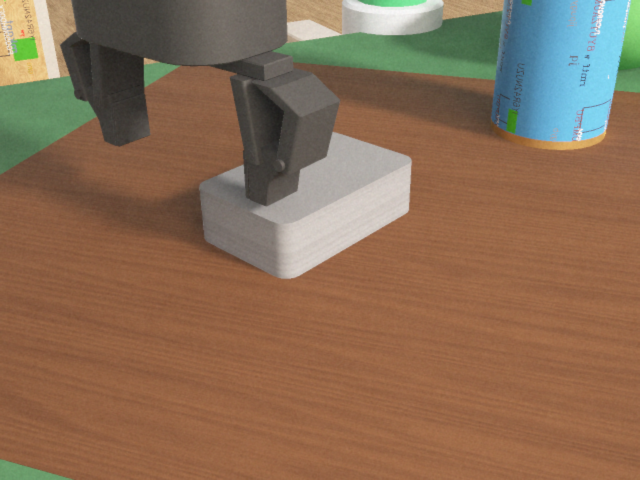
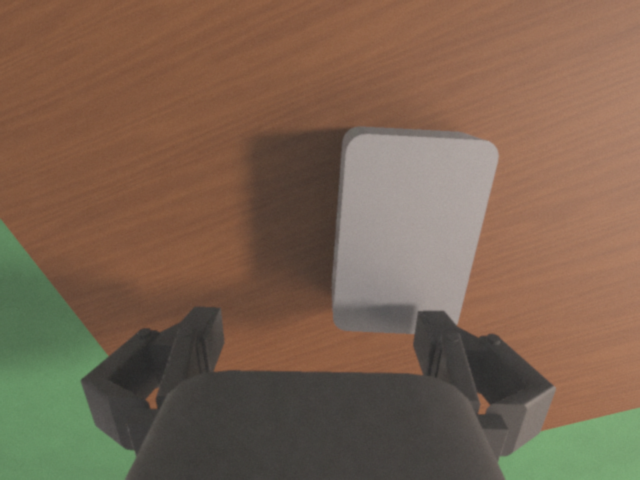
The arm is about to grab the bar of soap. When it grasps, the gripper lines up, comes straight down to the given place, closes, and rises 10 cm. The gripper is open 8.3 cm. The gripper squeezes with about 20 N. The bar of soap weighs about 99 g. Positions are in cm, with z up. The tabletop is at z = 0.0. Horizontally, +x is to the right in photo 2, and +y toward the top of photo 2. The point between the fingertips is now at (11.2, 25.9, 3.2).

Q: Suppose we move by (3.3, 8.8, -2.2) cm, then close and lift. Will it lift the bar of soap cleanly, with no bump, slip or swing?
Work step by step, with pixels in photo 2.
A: Open fingertips: (297, 104) and (510, 107)
Their height above the table: 1.0 cm
Way in: clear.
The fingers overlap it by 1.6 cm from their tips.
They only catch its edge, so the first finger pushes it aside.
Answer: No
